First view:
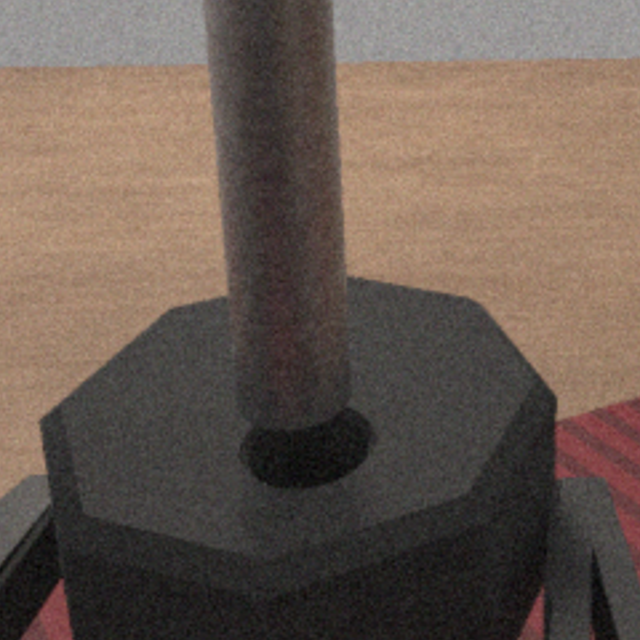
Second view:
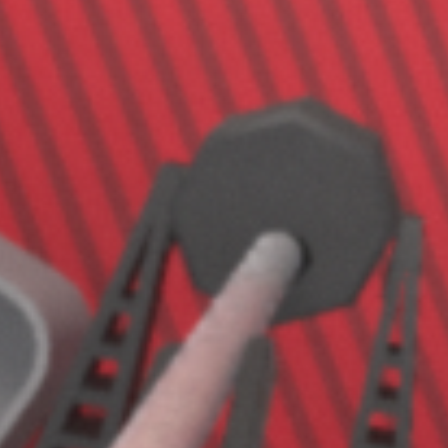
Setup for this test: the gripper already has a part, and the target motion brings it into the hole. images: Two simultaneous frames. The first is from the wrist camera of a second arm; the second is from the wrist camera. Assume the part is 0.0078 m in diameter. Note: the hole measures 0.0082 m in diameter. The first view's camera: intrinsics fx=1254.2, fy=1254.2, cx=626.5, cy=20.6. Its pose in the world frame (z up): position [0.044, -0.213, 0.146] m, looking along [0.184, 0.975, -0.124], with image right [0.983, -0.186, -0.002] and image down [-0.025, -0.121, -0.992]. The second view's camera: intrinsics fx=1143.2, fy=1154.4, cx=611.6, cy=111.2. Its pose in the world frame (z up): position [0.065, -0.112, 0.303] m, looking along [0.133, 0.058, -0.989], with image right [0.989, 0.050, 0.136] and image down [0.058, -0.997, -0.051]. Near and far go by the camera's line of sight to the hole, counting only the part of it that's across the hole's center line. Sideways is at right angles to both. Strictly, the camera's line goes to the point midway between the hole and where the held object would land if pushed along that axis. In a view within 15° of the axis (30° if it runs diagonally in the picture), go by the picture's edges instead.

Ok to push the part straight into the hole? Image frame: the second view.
No. Move the part 1.4 mm to the right and 1.0 mm away from the viewer. Then slide it straight in.
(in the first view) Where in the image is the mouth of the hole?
[308, 444]
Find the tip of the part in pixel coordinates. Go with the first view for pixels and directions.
[295, 395]
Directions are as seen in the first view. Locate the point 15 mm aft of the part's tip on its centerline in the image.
[282, 201]
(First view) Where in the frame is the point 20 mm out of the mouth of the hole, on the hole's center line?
[291, 184]
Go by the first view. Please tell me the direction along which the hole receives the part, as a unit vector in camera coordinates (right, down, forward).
[-0.03, 0.95, 0.33]
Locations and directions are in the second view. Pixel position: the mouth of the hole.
[284, 259]
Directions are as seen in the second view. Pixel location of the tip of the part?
[276, 255]
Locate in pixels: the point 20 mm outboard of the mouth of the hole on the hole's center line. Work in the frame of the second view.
[262, 298]
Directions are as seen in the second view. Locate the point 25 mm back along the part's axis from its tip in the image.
[246, 305]
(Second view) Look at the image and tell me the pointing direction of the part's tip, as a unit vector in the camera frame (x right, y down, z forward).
[-0.11, -0.16, 0.98]
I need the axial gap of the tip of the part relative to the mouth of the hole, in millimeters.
3.0
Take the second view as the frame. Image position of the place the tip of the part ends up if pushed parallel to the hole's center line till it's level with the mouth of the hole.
[279, 250]
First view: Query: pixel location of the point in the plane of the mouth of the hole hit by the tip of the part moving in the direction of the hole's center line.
[297, 431]
